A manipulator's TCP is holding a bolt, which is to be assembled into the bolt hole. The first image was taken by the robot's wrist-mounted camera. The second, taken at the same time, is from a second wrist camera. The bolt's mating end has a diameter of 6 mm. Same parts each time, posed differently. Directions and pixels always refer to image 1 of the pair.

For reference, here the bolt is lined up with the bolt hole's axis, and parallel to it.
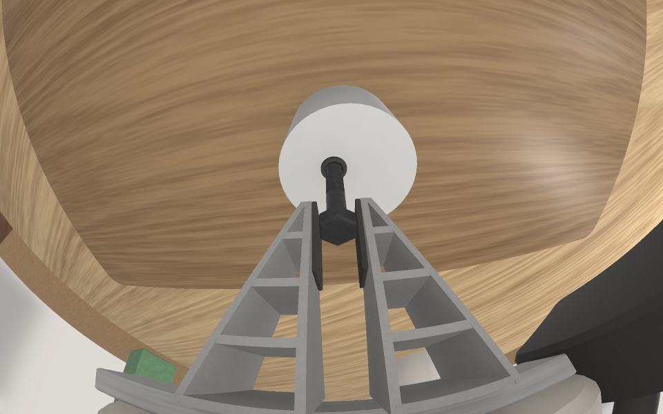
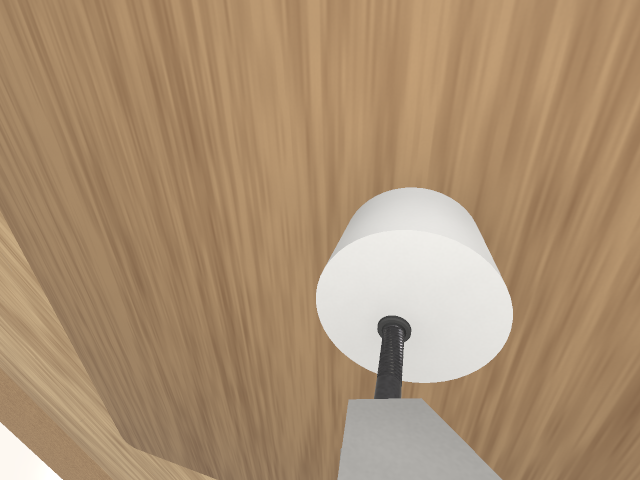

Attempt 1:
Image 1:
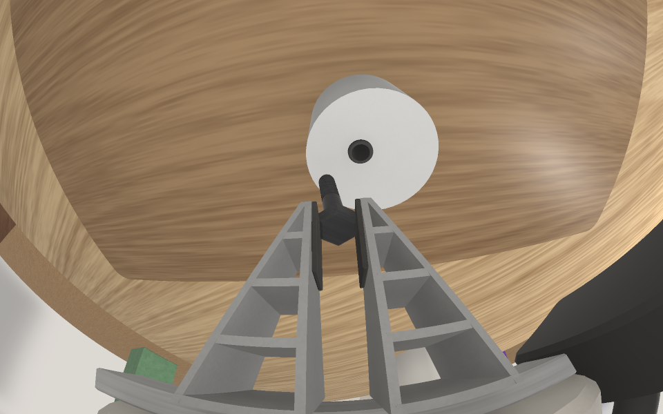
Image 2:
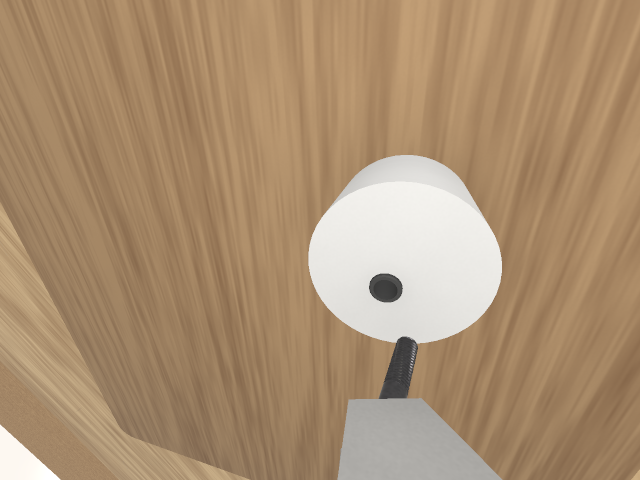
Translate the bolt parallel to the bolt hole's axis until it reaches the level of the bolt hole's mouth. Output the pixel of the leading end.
(326, 174)

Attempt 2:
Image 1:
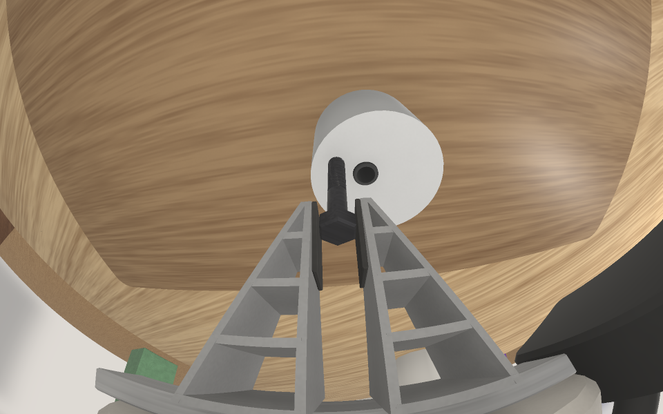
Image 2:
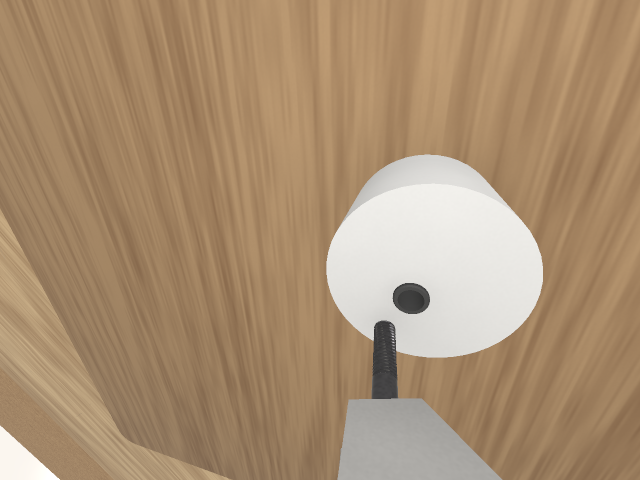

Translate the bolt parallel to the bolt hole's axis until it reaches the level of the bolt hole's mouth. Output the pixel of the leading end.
(336, 163)

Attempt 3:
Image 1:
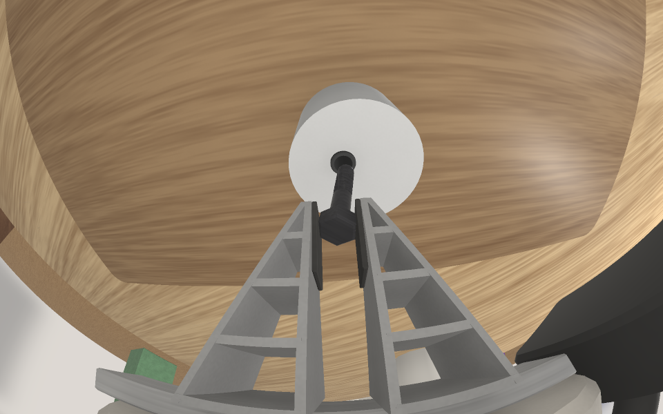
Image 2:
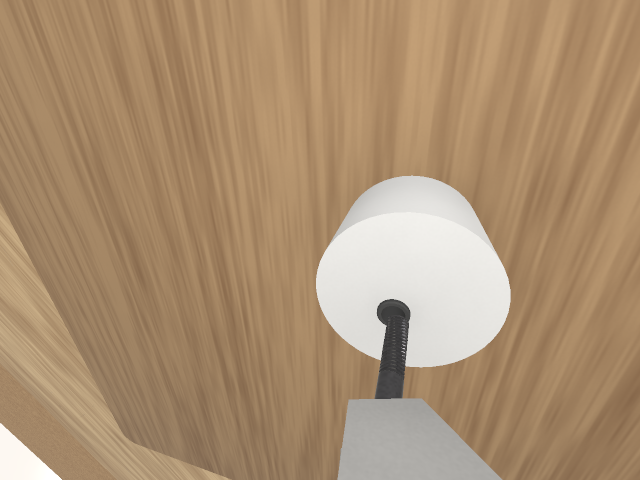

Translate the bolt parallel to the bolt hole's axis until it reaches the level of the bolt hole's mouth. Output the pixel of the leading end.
(345, 167)

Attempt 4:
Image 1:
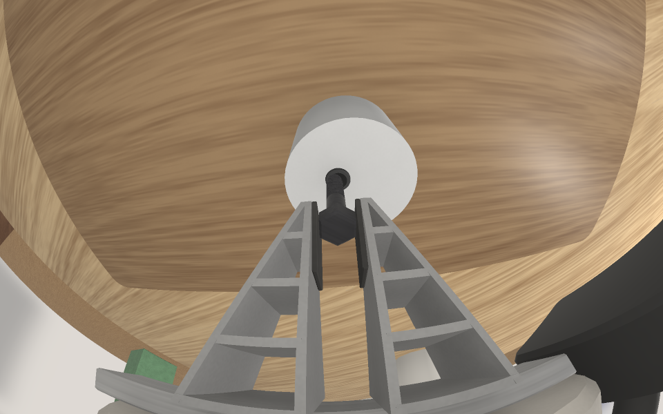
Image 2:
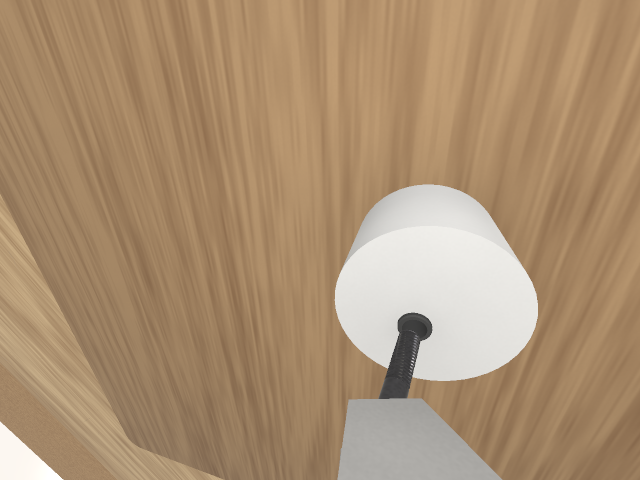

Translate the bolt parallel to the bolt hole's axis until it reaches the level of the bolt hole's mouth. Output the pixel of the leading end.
(334, 178)

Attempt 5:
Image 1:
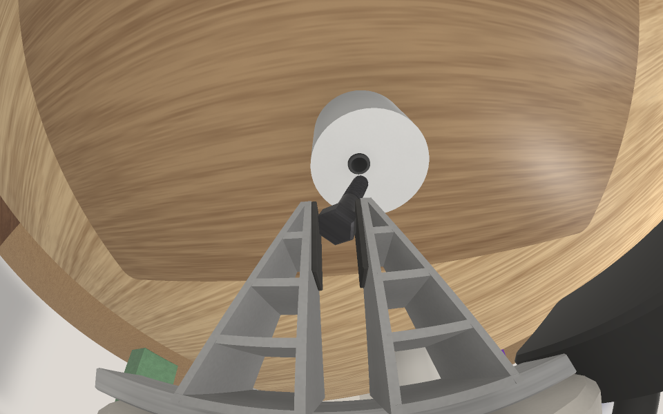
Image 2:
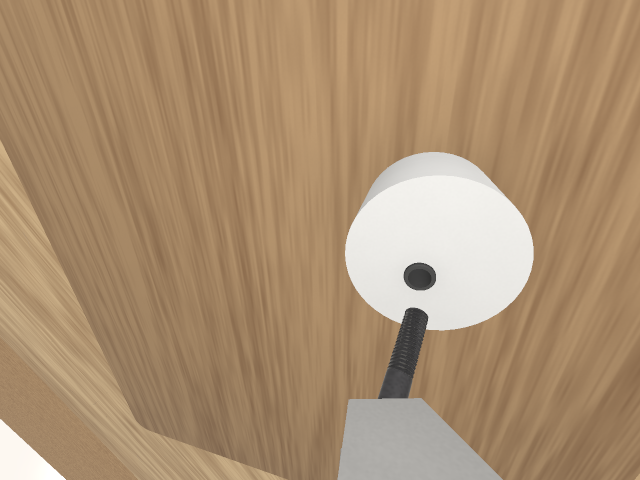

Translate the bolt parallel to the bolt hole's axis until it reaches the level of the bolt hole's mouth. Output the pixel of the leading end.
(356, 163)
